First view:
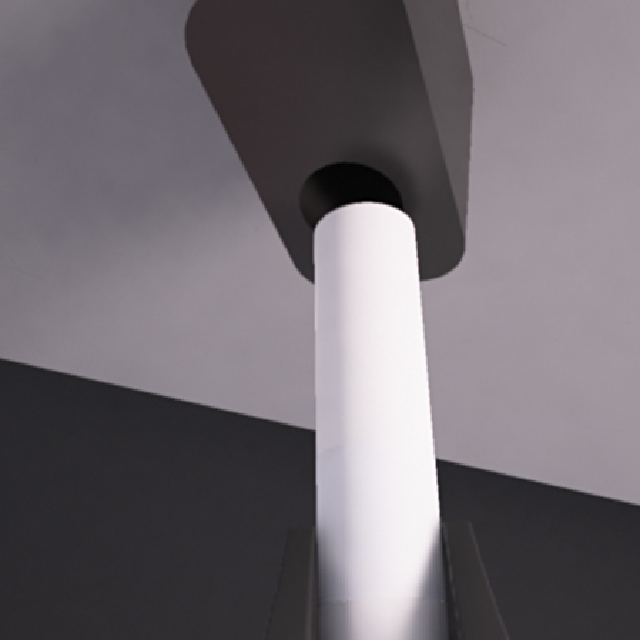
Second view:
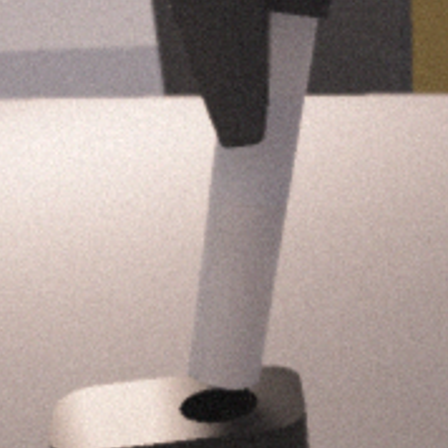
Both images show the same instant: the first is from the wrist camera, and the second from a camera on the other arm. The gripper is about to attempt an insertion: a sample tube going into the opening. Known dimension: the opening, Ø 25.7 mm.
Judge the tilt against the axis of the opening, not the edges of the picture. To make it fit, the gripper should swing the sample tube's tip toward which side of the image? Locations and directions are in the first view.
Right
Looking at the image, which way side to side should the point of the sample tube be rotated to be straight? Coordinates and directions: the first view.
Right
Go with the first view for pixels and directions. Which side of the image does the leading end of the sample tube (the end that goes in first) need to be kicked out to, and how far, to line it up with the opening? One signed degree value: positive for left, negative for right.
-11°
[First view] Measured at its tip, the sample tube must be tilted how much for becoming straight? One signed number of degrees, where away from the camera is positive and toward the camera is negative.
+11°
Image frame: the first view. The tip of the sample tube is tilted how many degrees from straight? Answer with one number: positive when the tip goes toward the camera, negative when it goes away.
+11°
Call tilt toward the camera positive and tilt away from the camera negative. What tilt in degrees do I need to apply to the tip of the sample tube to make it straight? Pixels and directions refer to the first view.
-11°
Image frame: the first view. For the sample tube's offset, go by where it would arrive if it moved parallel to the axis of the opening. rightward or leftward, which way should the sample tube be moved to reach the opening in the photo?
leftward
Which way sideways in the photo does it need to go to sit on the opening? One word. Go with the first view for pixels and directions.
left
